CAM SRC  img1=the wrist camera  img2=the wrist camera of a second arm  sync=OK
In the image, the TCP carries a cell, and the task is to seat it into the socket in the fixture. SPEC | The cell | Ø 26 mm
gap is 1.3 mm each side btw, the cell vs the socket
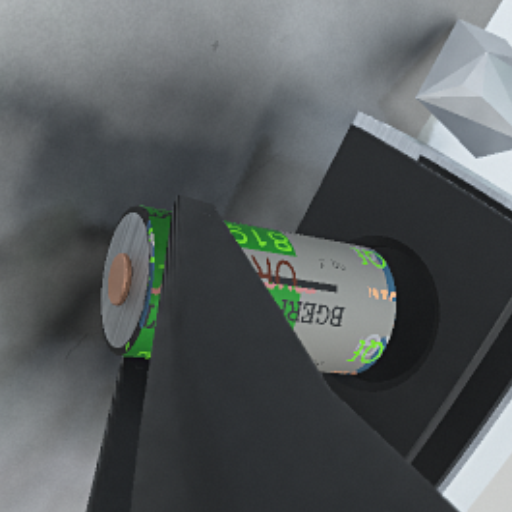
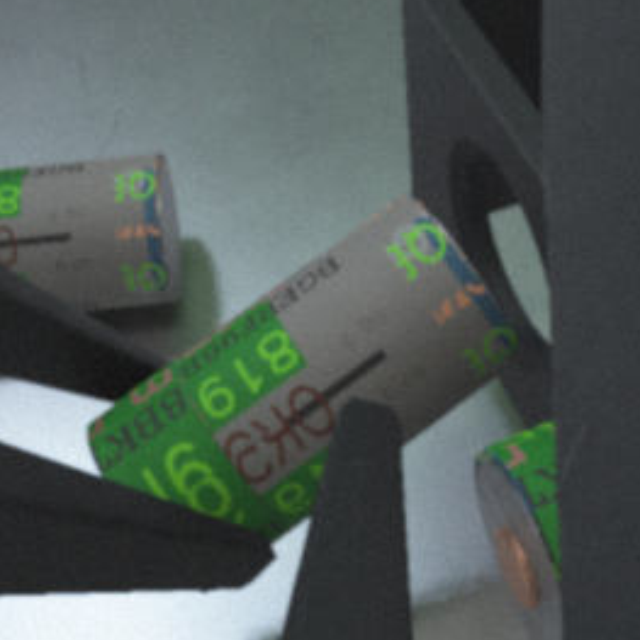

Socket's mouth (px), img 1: (369, 313)
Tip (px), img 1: (355, 310)
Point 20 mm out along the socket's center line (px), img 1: (314, 310)
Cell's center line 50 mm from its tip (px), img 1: (123, 279)
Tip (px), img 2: (467, 272)
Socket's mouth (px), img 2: (498, 256)
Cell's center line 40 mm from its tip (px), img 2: (213, 459)
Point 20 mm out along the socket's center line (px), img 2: (353, 306)
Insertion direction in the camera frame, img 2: [0.92, -0.30, 0.26]
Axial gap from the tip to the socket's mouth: 4.4 mm
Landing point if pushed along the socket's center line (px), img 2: (498, 261)
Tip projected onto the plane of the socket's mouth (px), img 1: (366, 311)
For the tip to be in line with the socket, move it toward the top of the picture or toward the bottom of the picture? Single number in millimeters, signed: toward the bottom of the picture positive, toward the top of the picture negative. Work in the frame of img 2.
-0.6
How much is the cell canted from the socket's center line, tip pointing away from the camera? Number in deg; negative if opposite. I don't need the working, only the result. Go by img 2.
-11
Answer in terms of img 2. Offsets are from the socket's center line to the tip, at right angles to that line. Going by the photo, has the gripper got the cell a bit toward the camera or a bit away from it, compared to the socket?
A bit away from the camera, 0.7 mm.
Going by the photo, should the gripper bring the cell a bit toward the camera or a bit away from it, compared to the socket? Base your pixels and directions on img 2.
A bit toward the camera, 0.7 mm.
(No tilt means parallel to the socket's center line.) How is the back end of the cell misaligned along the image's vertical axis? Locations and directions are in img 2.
Tilted down
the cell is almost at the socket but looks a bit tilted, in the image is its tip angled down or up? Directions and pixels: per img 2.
its tip is angled up.
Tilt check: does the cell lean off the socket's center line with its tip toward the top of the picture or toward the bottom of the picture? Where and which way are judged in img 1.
Down
